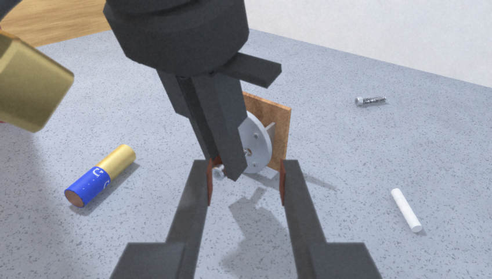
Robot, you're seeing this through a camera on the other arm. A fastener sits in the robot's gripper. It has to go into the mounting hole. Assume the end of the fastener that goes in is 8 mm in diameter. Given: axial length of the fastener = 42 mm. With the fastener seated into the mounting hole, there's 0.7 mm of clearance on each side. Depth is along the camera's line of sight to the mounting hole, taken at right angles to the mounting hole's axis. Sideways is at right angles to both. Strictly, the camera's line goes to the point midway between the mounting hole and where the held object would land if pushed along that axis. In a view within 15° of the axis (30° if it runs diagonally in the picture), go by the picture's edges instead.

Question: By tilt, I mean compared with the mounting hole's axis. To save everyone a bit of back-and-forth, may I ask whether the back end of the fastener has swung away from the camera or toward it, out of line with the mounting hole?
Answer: Toward

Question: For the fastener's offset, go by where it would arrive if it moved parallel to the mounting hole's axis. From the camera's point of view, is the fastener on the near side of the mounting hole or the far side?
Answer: The near side.

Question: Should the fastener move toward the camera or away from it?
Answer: away

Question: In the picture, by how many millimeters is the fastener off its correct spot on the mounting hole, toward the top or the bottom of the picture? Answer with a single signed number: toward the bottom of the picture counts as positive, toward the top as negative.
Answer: -2.3 mm
